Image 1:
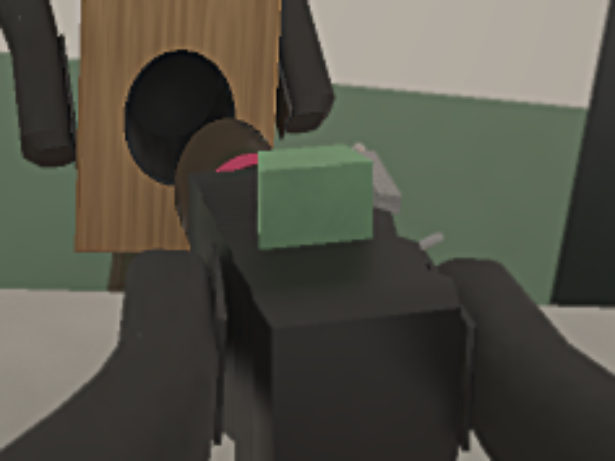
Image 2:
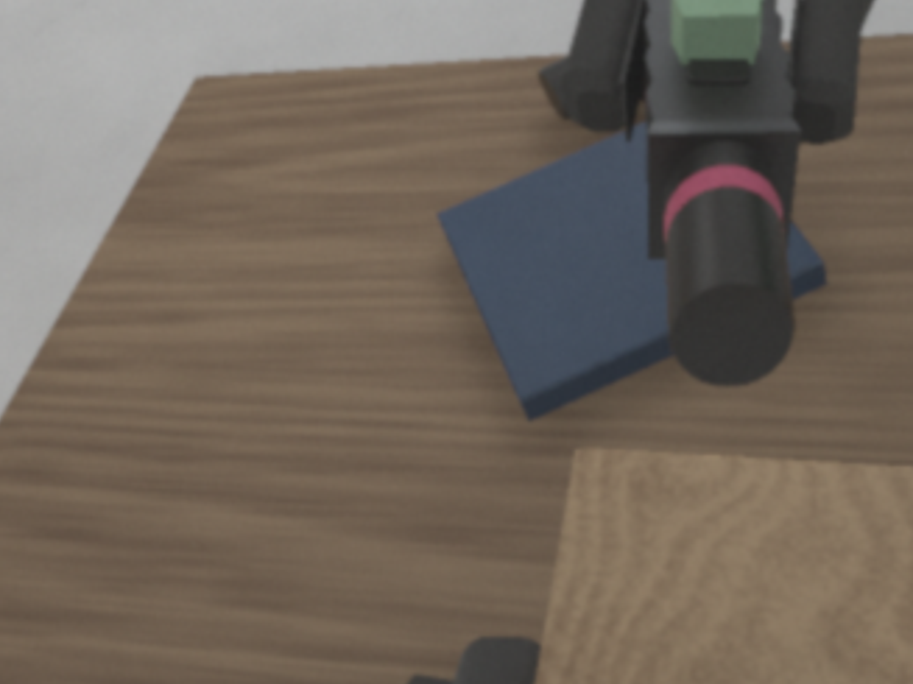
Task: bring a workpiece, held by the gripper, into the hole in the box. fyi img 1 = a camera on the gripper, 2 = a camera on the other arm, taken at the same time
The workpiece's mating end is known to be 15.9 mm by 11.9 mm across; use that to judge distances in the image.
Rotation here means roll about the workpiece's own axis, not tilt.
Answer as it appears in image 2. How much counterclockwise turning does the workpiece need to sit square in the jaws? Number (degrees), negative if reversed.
3.1
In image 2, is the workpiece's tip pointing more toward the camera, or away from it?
toward
